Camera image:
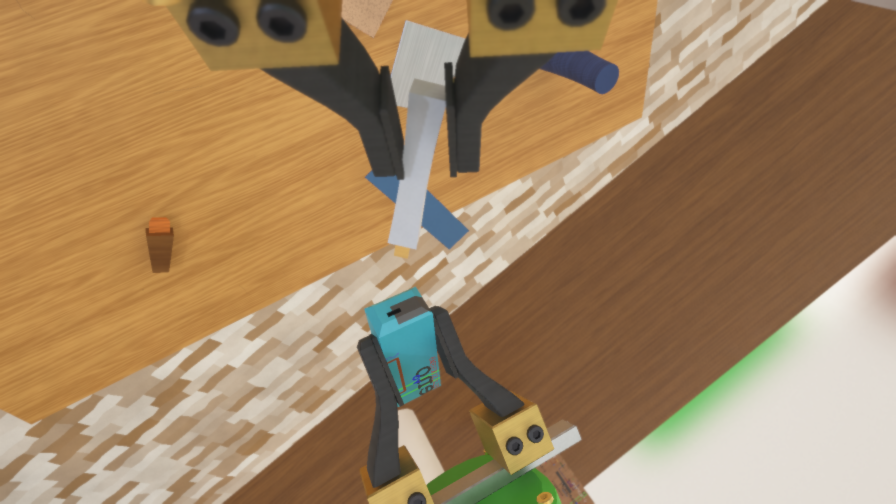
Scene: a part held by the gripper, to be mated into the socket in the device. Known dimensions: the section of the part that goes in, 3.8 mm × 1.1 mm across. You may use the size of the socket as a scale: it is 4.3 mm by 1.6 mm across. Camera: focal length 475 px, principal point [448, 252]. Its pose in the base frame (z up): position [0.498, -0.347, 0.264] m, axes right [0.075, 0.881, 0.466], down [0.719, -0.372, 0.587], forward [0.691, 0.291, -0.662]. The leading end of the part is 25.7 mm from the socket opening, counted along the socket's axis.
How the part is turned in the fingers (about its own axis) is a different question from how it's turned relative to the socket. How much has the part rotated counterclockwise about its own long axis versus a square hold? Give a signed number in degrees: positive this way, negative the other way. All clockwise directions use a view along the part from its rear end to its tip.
-9

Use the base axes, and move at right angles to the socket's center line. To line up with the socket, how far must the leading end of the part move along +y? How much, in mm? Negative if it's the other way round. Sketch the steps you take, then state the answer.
Move right ≈ -5.0 mm, along [0.02, 0.96, 0.27]
Move to the far side ≈ 1.1 mm, along [-0.07, 0.27, -0.96]
y: -5.0 × 0.96 + 1.1 × 0.27 = -4.5 mm
Answer: -4.5

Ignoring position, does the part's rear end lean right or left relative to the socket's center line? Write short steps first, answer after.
Tip at [401, 255]
30 mm back along its center line: [416, 166]
If it were straight, that would be at [385, 164]
The difference has a component of 30.2 px right
At about 4.52 px/mm, that's 30.2 / 4.52 = 6.7 mm
Its rear end leans asin(6.7 / 30) = 13° that way, so its tip points left
Answer: Right

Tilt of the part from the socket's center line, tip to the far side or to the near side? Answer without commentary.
Far side

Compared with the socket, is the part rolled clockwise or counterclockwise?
Clockwise

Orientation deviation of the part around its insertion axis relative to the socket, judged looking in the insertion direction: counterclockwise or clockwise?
clockwise

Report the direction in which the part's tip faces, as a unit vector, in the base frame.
[0.96, -0.20, -0.18]

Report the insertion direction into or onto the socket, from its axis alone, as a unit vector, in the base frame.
[1.00, 0.00, -0.07]

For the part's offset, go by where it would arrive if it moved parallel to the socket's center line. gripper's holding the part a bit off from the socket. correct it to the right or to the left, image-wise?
to the left

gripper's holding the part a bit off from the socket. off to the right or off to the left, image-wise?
to the right

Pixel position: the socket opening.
[394, 312]

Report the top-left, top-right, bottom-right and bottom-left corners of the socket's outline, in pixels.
[386, 313], [399, 307], [401, 311], [388, 317]

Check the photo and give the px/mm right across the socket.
3.3

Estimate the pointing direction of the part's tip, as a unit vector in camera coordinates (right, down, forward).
[-0.19, 0.66, 0.72]

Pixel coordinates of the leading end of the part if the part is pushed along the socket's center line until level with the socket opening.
[410, 311]
